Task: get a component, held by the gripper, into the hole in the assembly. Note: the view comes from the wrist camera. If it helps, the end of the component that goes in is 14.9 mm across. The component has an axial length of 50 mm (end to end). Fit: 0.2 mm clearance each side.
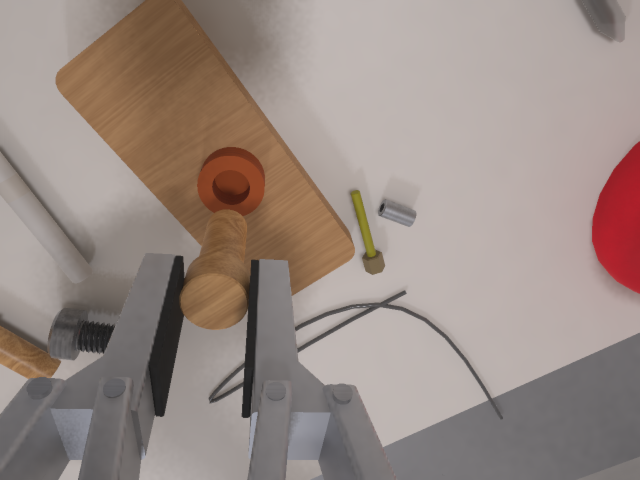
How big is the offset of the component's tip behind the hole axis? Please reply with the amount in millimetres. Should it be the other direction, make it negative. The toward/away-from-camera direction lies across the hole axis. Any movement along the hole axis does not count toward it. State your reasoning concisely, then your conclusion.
Tip at [227, 227], hole at [231, 187]
Gap along the axis ≈ 20.8 mm
Pushed straight in, it lands at [231, 205]
Its miss has a component of 17.2 px away from the viewer
Scale that way ≈ 2.23 px/mm
Offset = 17.2 / 2.23 = 7.7 mm
So: +7.7
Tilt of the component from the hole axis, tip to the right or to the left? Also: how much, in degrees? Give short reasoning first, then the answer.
Tip at [227, 227]
30 mm back along its center line: [220, 268]
If it were straight, that would be at [220, 268]
The difference has a component of 0.0 px to the right
At about 3.14 px/mm, that's 0.0 / 3.14 = 0.0 mm
Its back end leans asin(0.0 / 30) = 0° that way
So: 0°
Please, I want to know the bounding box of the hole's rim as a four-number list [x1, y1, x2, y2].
[212, 170, 249, 204]
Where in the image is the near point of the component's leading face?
[230, 209]
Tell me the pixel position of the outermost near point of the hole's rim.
[234, 170]
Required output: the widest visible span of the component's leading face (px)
40 px
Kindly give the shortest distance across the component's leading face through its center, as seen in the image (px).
35 px
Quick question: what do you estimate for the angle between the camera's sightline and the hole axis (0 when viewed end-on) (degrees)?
22°
